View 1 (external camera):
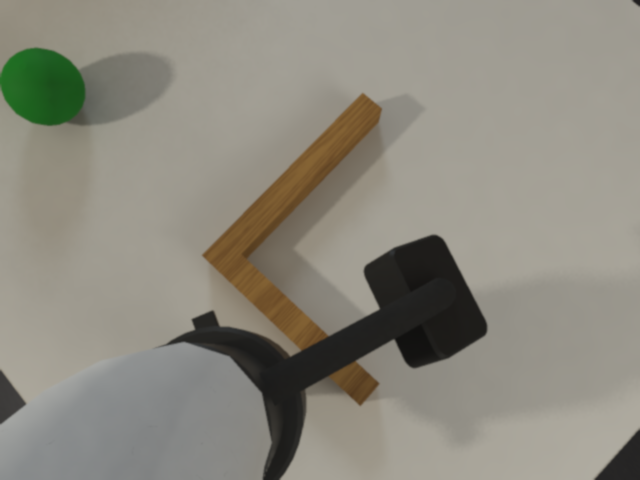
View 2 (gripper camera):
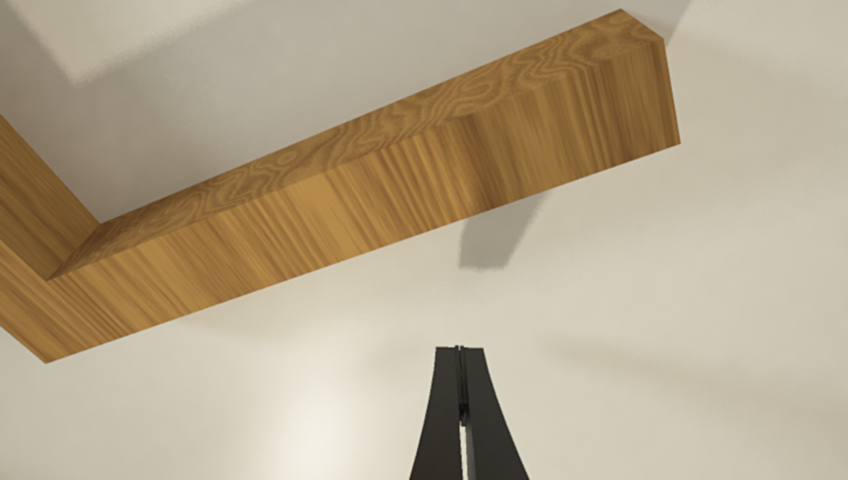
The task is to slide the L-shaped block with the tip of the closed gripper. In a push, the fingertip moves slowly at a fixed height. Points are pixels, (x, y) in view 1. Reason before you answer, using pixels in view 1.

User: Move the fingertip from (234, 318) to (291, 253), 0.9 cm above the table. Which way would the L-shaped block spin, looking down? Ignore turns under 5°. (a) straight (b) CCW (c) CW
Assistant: Center of mass: (297, 244)
The line of the push goes through the center of mass.
That leaves almost no lever to turn it.
Answer: a
